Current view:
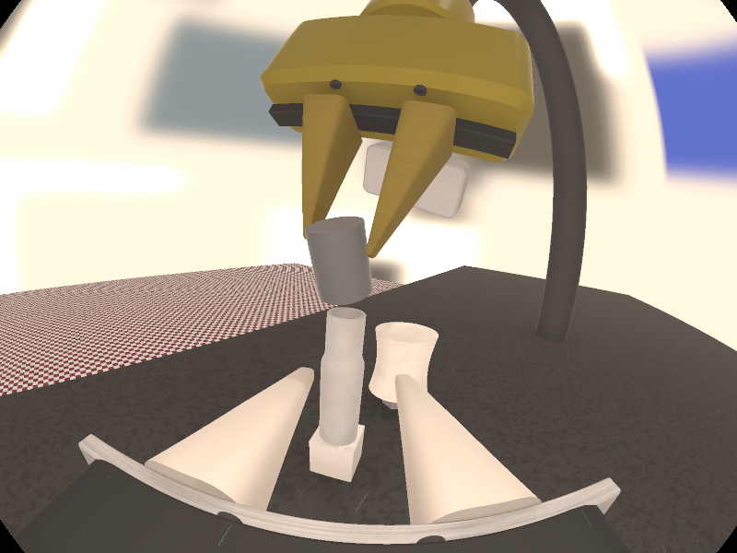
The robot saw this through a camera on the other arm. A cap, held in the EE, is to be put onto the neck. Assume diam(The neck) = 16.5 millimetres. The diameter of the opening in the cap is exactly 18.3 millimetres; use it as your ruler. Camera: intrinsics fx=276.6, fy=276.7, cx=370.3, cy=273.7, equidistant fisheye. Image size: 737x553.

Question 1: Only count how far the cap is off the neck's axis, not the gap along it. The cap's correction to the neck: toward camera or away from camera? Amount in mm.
Away from camera, 8.0 mm.

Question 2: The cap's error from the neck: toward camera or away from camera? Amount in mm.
Toward camera, 8.0 mm.

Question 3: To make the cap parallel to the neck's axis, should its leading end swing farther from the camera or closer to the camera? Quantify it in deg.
Closer, 16 degrees

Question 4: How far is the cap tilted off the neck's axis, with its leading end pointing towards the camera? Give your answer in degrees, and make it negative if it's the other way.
-16

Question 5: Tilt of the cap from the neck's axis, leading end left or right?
Right

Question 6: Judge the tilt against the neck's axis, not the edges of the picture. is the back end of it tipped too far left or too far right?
left

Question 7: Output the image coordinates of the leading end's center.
[345, 291]

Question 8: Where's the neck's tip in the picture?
[346, 312]

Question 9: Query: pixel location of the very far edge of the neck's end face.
[347, 307]

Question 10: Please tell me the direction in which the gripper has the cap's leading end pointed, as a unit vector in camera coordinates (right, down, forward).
[0.11, 0.90, 0.42]

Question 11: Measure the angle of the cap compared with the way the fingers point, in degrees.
38 degrees

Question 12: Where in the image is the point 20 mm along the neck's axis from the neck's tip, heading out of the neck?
[350, 265]

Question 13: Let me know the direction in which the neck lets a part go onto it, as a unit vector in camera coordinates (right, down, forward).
[-0.10, 0.98, 0.16]

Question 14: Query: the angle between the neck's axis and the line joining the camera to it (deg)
73 degrees

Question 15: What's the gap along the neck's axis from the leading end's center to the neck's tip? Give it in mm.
11.1 mm

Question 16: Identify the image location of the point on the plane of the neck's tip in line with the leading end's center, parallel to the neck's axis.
[343, 318]
